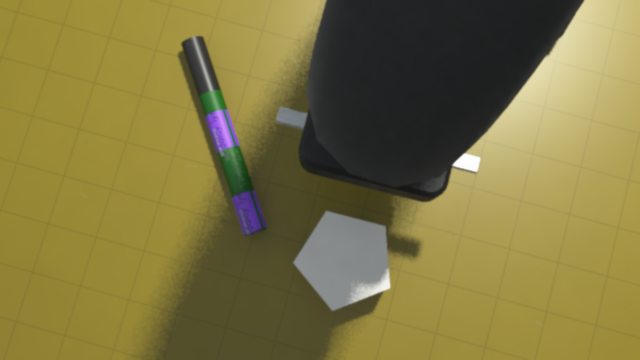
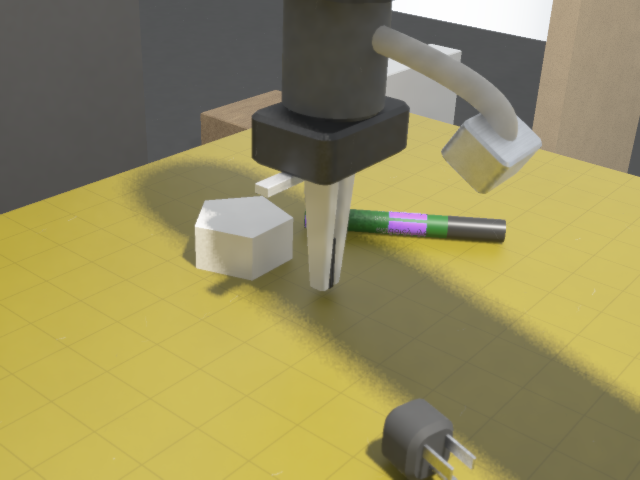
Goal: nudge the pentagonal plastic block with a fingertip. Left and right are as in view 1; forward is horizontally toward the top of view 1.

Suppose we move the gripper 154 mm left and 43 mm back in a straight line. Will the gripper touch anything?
Yes
